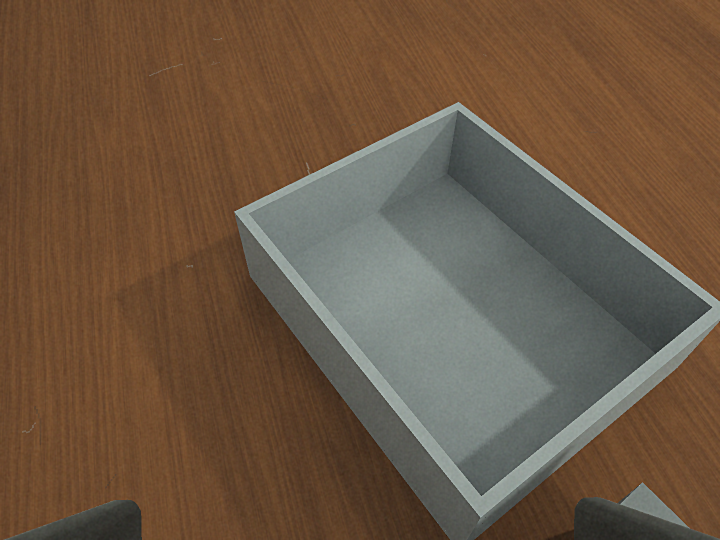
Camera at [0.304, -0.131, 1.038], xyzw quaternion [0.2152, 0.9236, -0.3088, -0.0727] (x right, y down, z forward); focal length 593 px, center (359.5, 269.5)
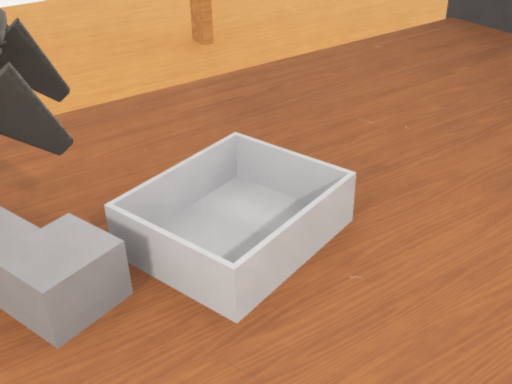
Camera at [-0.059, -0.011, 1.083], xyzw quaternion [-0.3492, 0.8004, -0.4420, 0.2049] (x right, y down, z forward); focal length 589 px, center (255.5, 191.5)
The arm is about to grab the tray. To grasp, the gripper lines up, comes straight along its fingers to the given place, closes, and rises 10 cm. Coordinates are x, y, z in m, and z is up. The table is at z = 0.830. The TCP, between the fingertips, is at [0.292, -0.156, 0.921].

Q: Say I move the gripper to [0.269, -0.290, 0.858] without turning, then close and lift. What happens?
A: It's held firmly, and lifts cleanly.
